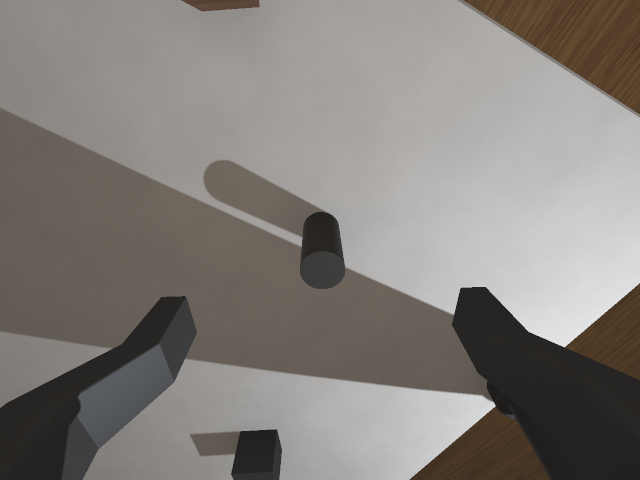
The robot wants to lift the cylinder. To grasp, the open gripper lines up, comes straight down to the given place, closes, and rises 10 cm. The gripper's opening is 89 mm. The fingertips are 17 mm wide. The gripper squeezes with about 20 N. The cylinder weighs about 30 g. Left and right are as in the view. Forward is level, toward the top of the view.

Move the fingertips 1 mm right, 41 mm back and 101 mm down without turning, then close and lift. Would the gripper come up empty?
No.
